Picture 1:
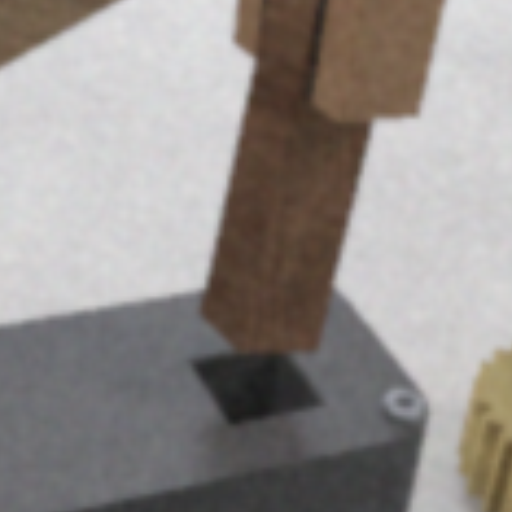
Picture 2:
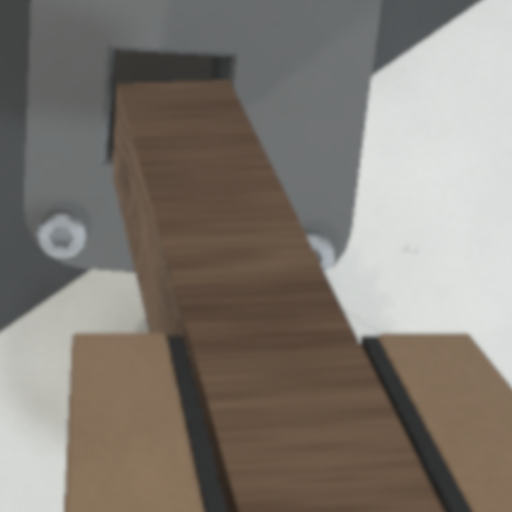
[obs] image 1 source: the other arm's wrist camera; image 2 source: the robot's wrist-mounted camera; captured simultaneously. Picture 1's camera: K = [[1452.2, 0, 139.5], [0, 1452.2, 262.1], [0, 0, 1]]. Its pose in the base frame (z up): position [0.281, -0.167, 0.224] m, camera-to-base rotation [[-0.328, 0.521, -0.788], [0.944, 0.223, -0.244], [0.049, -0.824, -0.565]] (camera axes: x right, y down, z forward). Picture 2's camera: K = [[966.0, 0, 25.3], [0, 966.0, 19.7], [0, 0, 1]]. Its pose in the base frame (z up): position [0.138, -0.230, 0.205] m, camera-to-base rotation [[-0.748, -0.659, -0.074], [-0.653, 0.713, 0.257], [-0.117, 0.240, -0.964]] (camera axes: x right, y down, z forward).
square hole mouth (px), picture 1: x=256, y=381
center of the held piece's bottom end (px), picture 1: x=257, y=332
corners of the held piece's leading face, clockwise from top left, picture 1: x=198, y=314, x=275, y=314, x=317, y=352, x=238, y=352
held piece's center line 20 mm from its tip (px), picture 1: x=286, y=210
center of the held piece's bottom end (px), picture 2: x=170, y=130
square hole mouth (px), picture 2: x=167, y=110
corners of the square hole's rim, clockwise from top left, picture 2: x=111, y=50, x=231, y=57, x=221, y=169, x=105, y=160
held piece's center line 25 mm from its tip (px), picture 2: x=218, y=267
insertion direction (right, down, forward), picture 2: [0.12, -0.24, 0.96]
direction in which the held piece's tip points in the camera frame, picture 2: [-0.06, -0.45, 0.89]
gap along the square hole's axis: 9.7 mm
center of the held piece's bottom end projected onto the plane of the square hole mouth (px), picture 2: x=168, y=104
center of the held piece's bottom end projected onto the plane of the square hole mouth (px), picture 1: x=251, y=382

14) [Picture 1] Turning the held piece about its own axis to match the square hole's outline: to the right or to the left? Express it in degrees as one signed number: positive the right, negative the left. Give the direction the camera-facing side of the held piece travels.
-2

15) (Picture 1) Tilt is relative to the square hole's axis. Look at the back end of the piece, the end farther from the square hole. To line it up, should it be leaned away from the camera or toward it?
Toward it

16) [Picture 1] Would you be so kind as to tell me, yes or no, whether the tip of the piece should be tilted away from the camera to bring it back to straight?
Yes

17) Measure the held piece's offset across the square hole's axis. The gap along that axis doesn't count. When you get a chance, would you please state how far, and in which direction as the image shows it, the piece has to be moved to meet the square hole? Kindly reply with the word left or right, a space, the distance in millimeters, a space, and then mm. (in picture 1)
right 0.7 mm

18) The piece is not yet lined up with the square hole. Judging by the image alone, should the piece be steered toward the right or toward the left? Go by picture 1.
Toward the right
